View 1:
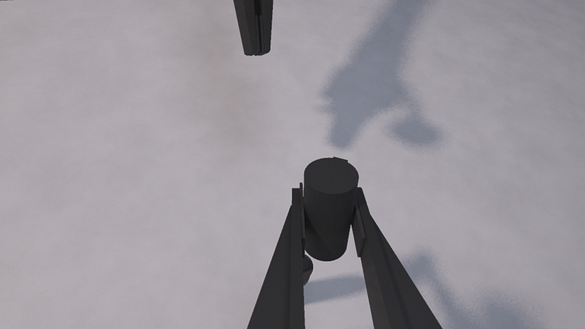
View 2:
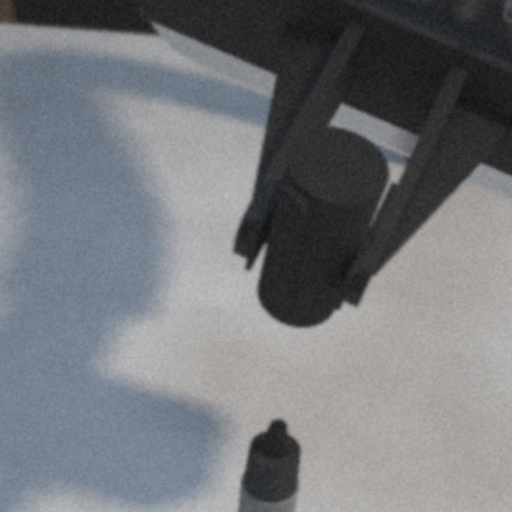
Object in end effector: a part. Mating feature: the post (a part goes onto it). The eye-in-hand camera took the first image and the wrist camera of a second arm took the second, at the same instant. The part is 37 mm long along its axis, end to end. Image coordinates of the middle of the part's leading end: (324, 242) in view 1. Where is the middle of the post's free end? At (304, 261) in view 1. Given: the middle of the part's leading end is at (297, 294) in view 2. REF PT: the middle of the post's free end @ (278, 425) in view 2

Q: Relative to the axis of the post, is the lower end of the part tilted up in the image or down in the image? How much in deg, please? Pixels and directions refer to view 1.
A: down, 16.3°

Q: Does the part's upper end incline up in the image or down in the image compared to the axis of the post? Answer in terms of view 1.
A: up

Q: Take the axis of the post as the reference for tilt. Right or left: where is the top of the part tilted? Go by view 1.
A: left

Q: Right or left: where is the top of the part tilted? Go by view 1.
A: left

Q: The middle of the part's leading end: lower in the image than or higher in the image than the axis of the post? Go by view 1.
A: lower

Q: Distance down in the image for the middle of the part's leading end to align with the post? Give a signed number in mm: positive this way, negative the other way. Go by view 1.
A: -3
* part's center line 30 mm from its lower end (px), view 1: (329, 189)
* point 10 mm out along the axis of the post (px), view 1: (308, 254)
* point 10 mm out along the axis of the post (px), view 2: (282, 396)
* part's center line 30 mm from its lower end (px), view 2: (329, 193)
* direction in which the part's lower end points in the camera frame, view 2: [-0.15, 0.42, 0.89]
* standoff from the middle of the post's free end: 37 mm
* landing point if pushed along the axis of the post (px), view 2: (279, 415)
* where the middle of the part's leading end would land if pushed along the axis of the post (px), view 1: (305, 267)

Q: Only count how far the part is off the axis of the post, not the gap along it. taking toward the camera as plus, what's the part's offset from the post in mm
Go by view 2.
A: -3 mm

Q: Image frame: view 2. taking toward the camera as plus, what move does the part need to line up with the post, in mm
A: +3 mm

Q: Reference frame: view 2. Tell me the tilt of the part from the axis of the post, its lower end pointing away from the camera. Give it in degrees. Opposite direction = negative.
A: 18.3
